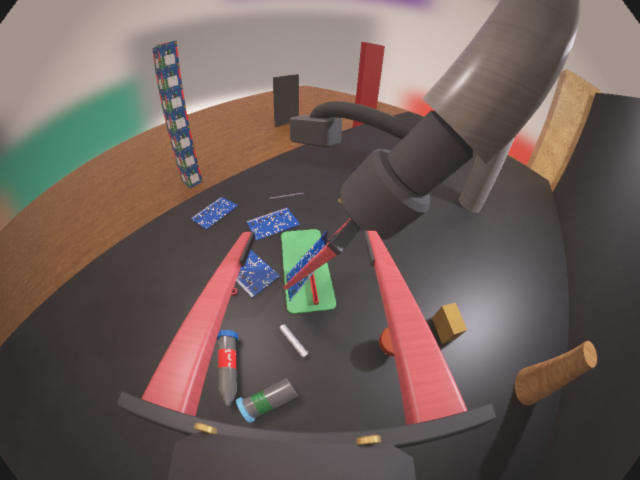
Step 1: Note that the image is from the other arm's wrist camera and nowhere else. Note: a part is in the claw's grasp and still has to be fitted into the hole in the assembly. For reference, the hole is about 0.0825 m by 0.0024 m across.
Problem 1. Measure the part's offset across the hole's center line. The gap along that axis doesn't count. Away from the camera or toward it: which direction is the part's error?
Toward the camera.
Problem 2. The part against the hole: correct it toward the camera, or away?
away
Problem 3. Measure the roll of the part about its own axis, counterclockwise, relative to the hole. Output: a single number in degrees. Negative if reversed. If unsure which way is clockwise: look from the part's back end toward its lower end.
-41
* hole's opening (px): (311, 275)
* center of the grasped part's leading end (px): (308, 278)
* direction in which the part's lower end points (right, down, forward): [-0.04, 0.70, 0.71]
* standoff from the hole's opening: 21.2 mm
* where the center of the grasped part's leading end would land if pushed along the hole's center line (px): (308, 287)
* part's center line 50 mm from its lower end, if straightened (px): (308, 253)
